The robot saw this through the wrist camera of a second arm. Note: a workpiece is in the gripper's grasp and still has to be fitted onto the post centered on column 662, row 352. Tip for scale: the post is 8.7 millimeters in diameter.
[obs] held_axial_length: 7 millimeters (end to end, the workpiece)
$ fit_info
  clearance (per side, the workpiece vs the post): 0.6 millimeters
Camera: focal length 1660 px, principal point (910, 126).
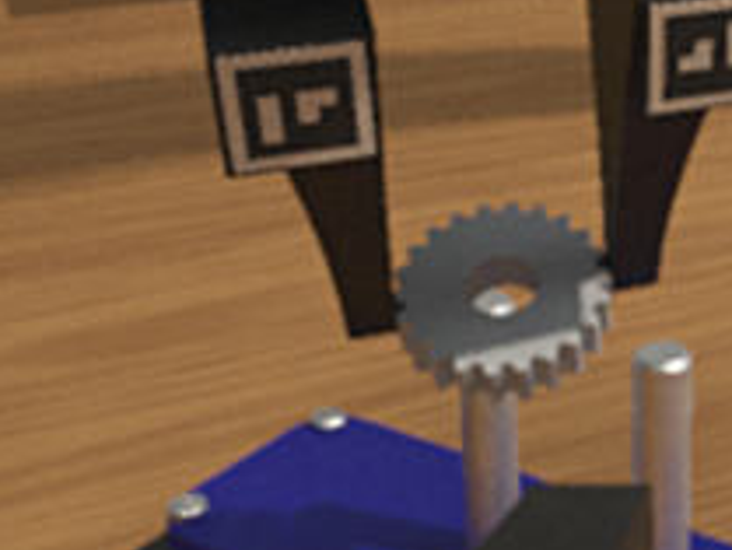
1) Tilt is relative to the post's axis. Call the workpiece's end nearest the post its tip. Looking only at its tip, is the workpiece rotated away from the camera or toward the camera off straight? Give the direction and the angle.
Away from the camera, 27°
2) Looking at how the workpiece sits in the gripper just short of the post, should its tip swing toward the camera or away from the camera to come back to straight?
Its tip should swing 27° toward the camera.
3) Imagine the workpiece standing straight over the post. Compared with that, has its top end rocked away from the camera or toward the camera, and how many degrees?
Toward the camera, 27 degrees.
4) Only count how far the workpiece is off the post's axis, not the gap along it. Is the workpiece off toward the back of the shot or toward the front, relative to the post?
Toward the front
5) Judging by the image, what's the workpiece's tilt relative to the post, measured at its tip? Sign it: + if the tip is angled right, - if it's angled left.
2°
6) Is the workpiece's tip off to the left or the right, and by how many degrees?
The right, 2°
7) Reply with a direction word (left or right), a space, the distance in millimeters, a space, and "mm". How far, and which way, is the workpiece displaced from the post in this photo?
left 22.0 mm
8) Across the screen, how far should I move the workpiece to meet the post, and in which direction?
22.0 mm to the right
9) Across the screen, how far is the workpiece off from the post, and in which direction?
22.0 mm to the left
